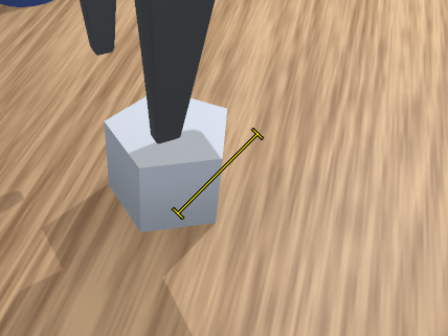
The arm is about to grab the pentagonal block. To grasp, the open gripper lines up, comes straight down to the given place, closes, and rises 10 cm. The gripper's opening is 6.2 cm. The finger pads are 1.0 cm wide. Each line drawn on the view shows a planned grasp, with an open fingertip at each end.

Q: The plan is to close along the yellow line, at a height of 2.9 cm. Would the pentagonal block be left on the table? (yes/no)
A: yes
